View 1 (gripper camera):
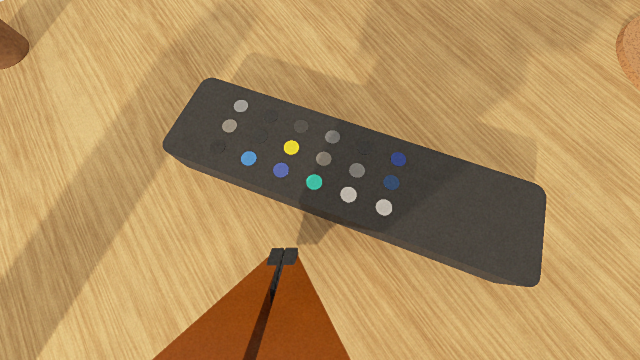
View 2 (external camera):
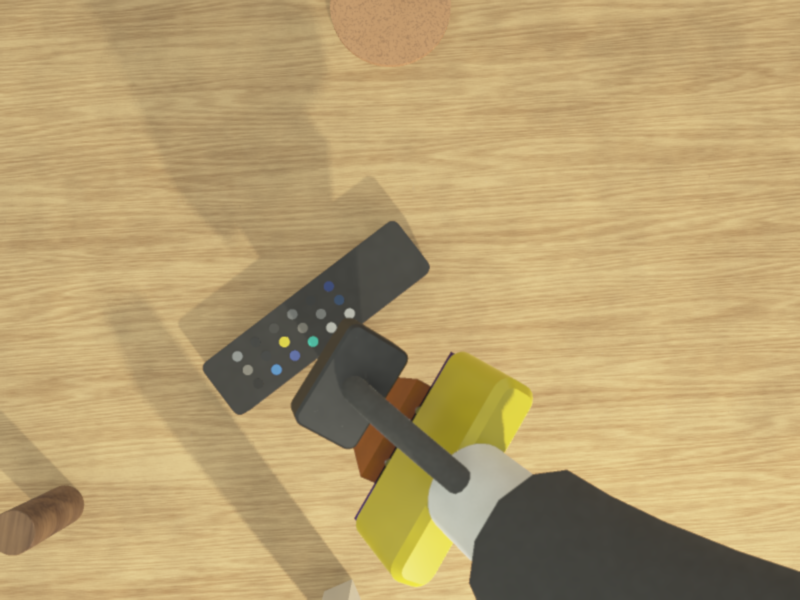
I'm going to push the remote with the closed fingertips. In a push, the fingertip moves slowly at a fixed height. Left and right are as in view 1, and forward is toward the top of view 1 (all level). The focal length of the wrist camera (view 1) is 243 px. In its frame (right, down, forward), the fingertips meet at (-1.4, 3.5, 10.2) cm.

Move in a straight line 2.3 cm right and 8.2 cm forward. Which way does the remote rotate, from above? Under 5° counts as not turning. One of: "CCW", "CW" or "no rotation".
CW
